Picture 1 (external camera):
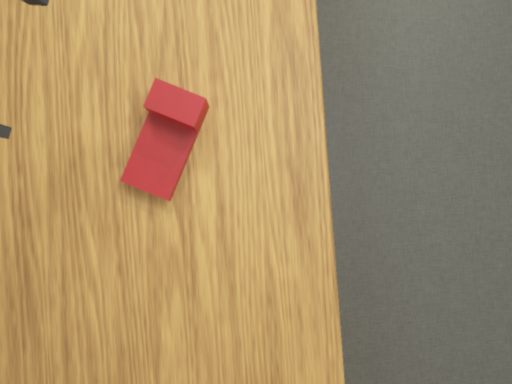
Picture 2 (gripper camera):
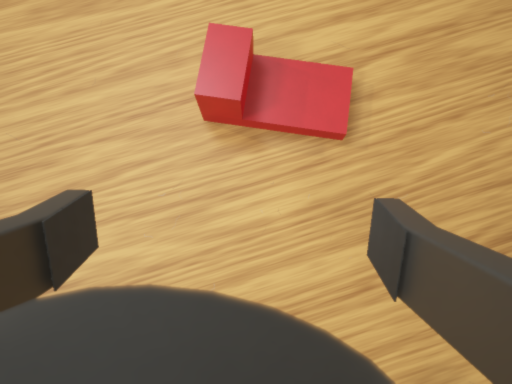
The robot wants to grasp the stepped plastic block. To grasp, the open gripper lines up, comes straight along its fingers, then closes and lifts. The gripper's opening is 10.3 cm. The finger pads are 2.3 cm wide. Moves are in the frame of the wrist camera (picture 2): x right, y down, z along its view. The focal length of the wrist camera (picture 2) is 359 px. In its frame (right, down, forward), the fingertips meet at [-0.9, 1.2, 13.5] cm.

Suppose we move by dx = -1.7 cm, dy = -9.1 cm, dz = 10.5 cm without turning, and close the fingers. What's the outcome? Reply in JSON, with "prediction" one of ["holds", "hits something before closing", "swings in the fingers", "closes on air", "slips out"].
{"prediction": "holds"}
